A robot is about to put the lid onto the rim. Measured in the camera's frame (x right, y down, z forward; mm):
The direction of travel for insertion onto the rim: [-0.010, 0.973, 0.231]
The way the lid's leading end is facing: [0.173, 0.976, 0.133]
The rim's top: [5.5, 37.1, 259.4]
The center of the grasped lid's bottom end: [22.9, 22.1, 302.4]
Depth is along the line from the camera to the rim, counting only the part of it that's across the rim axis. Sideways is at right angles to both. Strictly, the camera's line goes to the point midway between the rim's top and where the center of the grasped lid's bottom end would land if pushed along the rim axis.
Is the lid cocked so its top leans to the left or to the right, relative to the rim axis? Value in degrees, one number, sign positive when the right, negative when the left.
-10.8

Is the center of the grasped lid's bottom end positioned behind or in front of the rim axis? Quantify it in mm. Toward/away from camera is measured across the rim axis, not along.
Behind, 46.2 mm

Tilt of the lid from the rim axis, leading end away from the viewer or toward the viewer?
Toward

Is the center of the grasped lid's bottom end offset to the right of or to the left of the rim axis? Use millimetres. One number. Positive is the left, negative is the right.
-14.8
